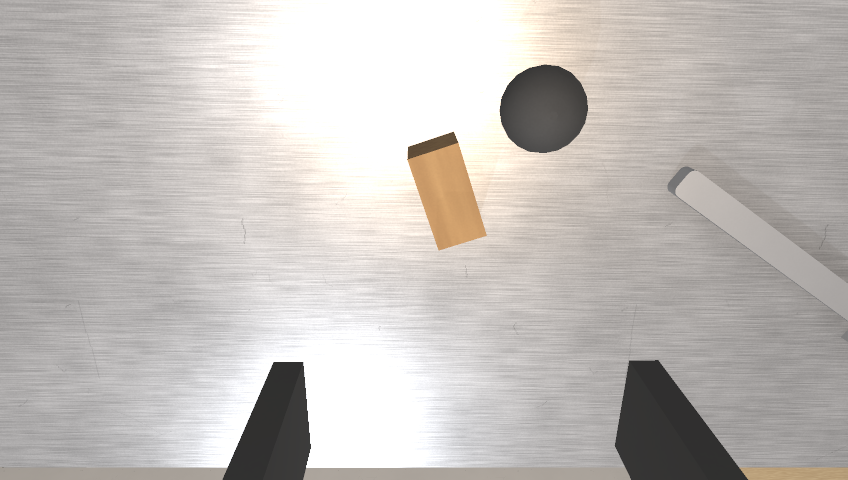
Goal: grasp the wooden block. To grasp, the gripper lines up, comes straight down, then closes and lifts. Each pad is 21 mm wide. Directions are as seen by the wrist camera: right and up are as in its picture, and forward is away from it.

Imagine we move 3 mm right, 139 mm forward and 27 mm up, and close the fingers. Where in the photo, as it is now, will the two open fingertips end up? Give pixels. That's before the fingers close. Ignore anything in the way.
[379, 252] and [514, 252]

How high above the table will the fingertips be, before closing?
12 mm

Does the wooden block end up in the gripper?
No

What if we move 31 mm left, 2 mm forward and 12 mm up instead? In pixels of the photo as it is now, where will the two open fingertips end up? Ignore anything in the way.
[160, 340] and [467, 339]

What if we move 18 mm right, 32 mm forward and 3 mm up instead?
[404, 354] and [643, 353]
